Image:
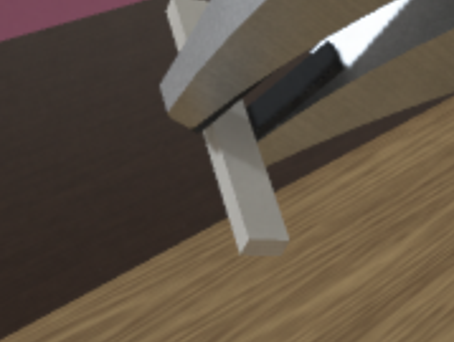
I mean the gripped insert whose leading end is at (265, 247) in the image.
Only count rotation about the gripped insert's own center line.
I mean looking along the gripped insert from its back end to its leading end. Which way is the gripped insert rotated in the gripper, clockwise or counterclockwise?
Clockwise
